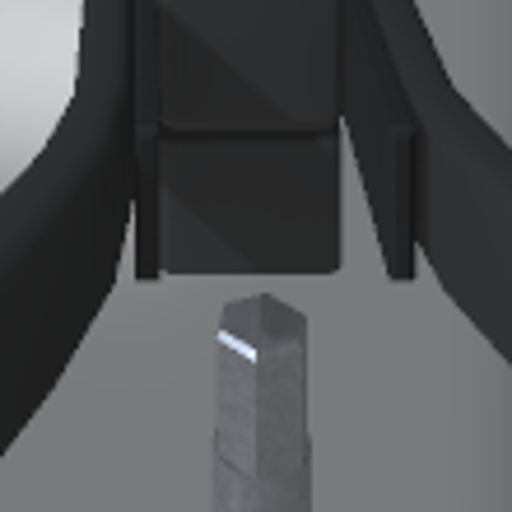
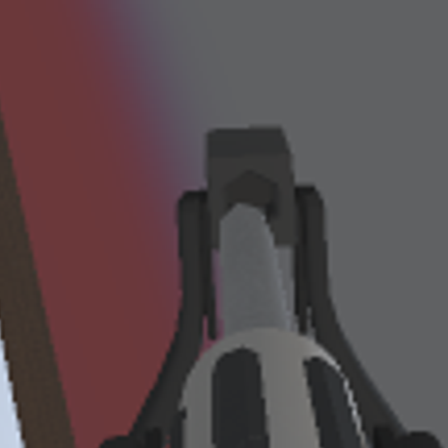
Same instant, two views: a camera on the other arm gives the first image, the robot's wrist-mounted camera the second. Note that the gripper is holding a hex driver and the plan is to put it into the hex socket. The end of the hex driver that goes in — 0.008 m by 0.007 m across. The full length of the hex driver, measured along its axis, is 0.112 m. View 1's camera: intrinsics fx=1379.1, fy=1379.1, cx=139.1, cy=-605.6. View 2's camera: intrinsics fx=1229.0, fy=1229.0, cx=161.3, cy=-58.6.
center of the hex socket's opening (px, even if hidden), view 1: (242, 213)
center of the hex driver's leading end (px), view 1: (262, 321)
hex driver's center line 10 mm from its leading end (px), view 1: (262, 440)
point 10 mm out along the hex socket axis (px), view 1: (242, 331)
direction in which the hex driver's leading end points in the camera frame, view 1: [0.00, -1.00, -0.03]
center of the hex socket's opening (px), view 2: (251, 201)
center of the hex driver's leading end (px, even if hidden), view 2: (244, 226)
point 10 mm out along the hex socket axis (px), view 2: (253, 216)
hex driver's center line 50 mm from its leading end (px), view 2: (257, 336)
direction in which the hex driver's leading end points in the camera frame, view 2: [0.04, -0.03, 1.00]
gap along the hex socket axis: 7.7 mm
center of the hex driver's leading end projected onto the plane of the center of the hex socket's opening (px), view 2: (243, 214)
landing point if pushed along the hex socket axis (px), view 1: (262, 229)

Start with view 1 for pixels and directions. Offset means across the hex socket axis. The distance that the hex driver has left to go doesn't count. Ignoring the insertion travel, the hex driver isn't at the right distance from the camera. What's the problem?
It's too close to the camera.

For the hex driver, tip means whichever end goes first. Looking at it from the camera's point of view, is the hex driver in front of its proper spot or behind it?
front

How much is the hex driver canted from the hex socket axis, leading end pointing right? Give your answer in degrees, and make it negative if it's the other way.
0

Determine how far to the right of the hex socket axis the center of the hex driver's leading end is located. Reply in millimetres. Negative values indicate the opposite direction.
1.6

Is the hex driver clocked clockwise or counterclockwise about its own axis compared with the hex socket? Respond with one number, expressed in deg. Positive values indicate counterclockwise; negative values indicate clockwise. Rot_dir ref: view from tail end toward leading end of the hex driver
12
